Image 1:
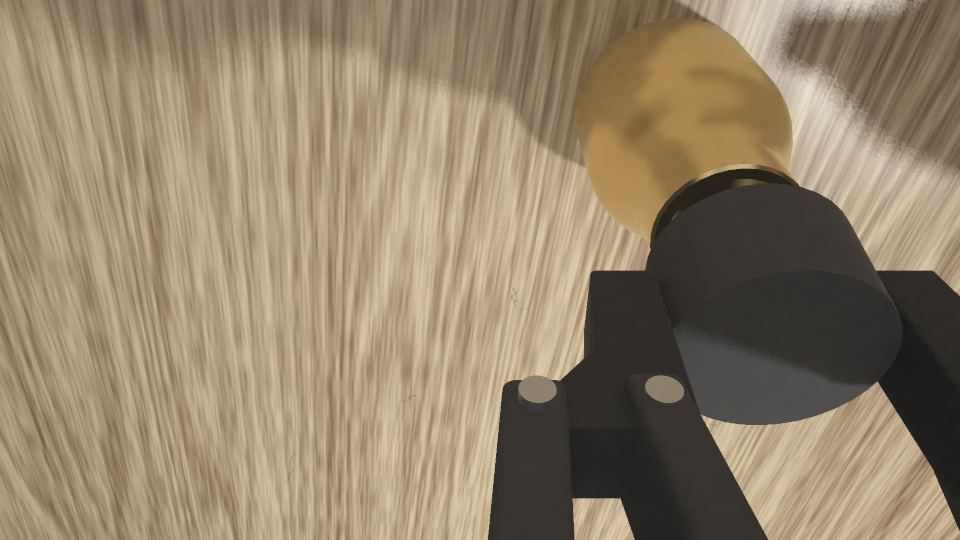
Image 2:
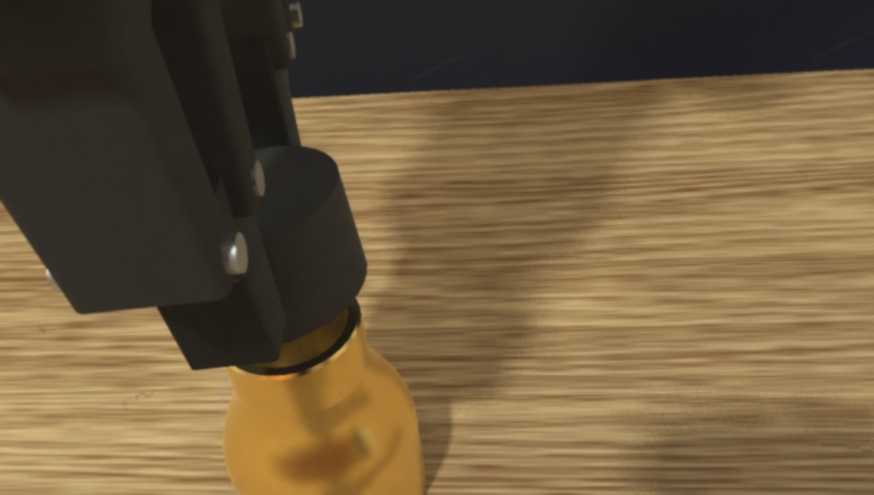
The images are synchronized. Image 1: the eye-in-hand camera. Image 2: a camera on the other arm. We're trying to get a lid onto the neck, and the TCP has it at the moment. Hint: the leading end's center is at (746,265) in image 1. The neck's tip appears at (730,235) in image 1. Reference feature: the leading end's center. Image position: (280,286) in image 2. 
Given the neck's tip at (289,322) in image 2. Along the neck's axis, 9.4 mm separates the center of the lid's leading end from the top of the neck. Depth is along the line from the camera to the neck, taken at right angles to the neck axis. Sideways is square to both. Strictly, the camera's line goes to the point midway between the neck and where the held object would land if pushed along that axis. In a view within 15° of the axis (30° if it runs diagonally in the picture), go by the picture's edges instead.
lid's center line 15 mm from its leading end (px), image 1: (769,331)
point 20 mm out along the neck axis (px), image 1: (766,307)
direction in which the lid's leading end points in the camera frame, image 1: [0.05, -0.66, 0.75]
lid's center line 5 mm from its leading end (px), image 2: (271,264)
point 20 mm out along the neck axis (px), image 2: (264,240)
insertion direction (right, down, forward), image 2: [0.08, 0.78, 0.63]
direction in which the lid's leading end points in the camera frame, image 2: [0.18, 0.79, 0.58]
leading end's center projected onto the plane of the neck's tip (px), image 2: (291,322)
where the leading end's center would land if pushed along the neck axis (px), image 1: (730,233)
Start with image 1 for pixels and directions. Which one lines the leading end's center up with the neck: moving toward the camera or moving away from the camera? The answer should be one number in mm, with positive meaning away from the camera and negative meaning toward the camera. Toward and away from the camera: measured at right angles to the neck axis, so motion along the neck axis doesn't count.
0.3
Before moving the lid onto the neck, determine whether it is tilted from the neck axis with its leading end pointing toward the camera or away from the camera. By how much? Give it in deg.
toward, 3°
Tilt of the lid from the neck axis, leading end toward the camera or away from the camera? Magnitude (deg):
toward, 3°
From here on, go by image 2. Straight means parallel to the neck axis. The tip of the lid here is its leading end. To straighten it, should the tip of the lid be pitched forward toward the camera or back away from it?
The tip should be pitched back away from the camera.
